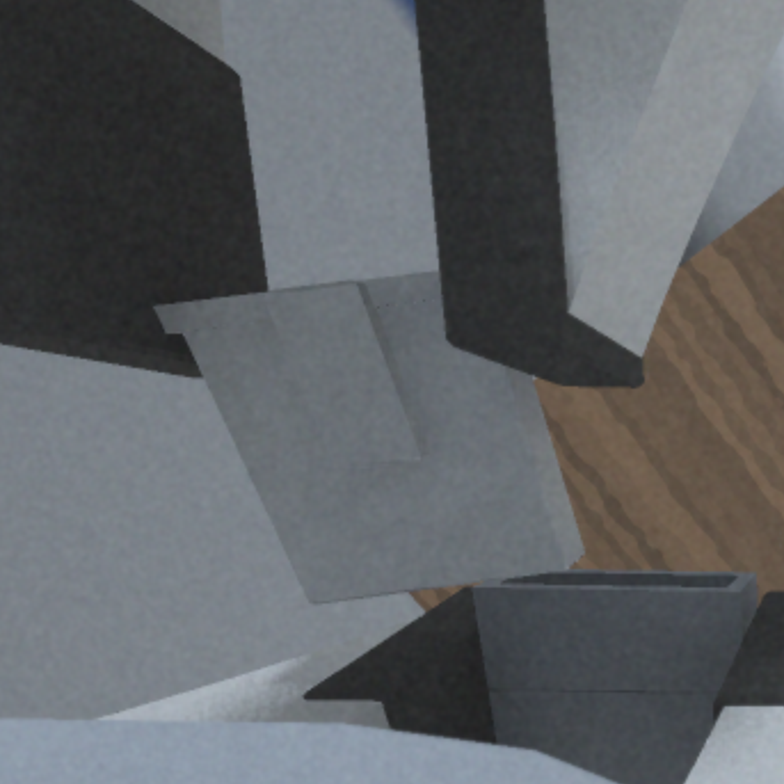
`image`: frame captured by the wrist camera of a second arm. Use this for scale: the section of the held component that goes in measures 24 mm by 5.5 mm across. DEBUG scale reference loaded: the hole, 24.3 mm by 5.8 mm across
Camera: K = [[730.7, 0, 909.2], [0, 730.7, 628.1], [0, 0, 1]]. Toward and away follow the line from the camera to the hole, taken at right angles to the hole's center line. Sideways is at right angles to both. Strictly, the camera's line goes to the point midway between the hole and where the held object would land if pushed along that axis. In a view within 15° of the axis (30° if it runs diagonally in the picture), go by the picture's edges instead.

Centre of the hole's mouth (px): [622, 579]
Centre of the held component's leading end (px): [453, 579]
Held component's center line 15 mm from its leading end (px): [392, 419]
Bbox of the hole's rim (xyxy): [496, 571, 738, 587]
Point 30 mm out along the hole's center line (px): [593, 280]
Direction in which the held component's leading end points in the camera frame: [0.12, 0.92, 0.38]
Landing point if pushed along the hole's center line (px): [456, 600]

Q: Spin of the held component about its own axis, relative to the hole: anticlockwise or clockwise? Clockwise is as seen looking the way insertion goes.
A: Anticlockwise

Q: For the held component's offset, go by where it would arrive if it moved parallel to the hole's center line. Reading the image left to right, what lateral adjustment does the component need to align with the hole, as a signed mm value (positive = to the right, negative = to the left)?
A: +15.5 mm

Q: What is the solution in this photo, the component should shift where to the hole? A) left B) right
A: B

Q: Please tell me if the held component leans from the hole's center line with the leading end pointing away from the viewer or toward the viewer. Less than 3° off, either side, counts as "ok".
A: ok

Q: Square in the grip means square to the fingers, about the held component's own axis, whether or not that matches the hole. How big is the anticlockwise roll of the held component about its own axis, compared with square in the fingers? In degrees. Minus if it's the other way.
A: 2

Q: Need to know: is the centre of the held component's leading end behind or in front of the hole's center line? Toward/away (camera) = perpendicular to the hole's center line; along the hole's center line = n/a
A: In front

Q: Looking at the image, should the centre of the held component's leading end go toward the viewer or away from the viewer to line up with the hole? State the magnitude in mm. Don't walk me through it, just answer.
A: Away, 3.1 mm
